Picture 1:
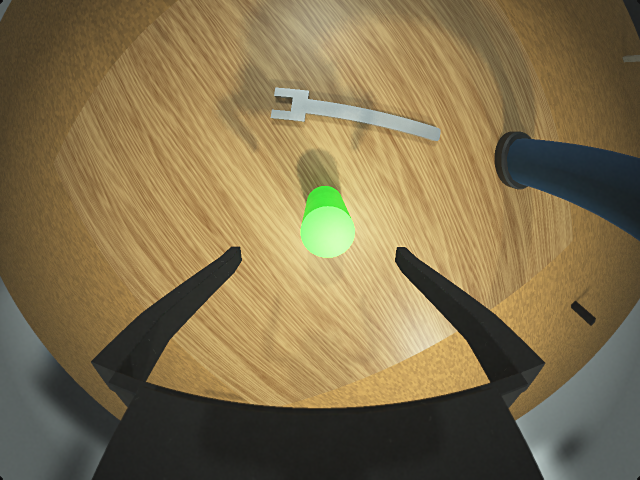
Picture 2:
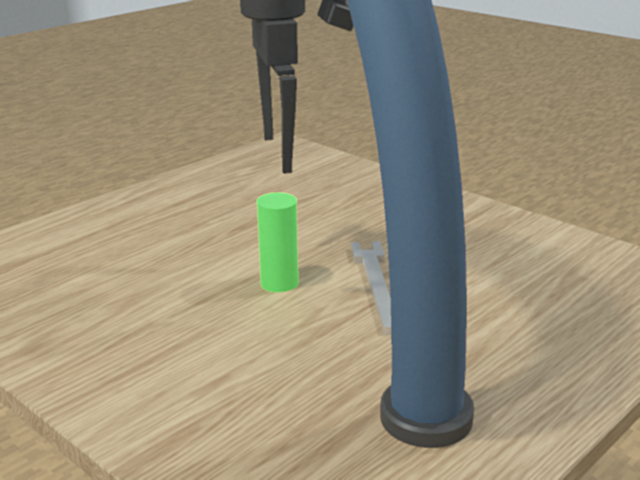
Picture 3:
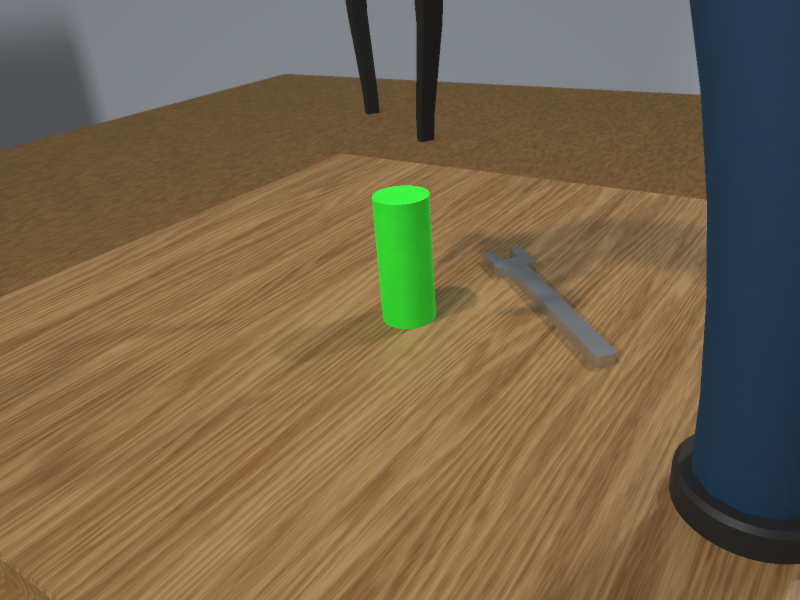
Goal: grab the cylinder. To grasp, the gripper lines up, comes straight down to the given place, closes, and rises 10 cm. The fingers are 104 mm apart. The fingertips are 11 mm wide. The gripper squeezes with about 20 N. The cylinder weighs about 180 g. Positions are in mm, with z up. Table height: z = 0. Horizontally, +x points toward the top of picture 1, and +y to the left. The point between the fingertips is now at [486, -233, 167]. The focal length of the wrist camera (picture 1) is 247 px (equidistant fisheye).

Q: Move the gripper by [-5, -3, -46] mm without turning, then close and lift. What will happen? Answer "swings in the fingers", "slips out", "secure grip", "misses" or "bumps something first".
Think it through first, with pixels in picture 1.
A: Open fingertips: [261, 236] and [383, 236]
Their height above the table: 121 mm
Way in: clear.
Between the pads: nothing. They close 8 mm short of it.
Answer: misses

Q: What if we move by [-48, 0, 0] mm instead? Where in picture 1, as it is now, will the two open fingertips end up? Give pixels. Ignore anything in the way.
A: [250, 310] and [386, 311]

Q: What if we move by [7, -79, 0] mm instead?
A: [360, 243] and [489, 243]

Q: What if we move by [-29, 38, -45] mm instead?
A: [220, 262] and [334, 264]

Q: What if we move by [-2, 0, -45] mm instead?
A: [256, 233] and [380, 234]
